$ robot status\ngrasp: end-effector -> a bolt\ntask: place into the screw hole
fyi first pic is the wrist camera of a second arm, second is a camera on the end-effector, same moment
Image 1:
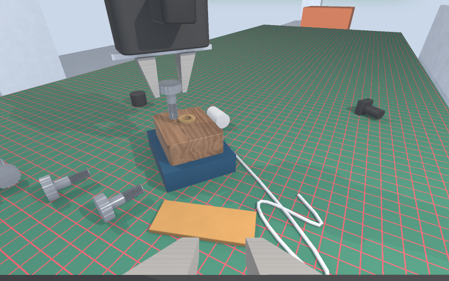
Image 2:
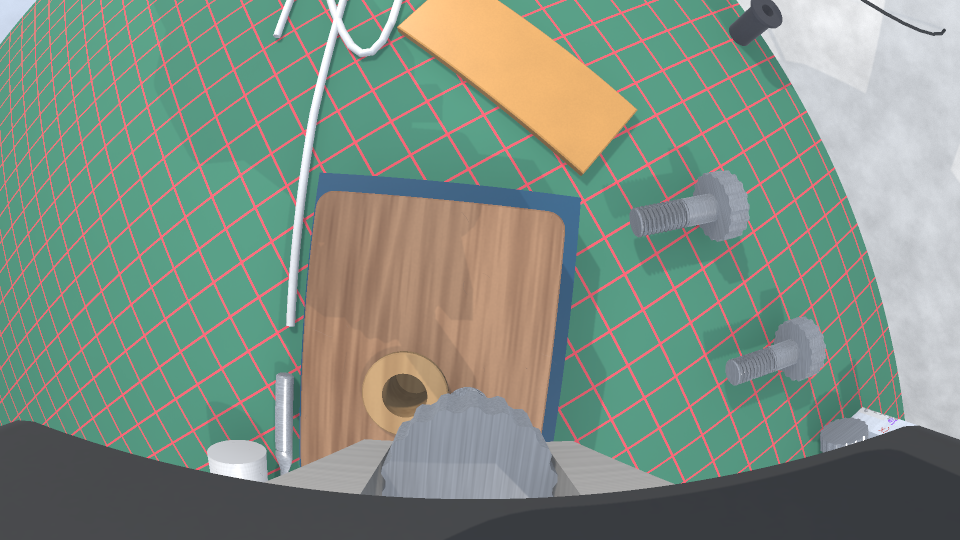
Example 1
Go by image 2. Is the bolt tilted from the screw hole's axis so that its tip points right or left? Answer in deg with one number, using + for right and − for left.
0

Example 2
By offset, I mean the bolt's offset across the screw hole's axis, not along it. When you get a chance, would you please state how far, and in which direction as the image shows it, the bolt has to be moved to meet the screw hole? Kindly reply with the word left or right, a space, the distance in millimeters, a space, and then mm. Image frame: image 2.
left 16.9 mm

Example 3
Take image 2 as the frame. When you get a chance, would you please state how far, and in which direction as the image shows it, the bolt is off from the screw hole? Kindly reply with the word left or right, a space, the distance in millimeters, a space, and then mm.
right 16.9 mm
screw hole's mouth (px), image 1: (186, 117)
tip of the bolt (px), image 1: (173, 117)
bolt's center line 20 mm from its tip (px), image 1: (171, 103)
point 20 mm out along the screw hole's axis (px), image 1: (185, 103)
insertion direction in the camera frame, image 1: [0.00, 0.84, 0.53]
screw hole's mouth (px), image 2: (404, 395)
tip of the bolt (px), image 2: (467, 407)
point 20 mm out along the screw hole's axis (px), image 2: (392, 419)
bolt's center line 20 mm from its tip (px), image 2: (468, 434)
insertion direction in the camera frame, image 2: [-0.02, 0.00, 1.00]
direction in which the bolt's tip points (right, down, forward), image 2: [-0.02, 0.00, 1.00]
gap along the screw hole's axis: 4.0 mm
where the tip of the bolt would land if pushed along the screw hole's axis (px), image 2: (467, 403)
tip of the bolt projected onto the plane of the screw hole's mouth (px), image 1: (174, 120)
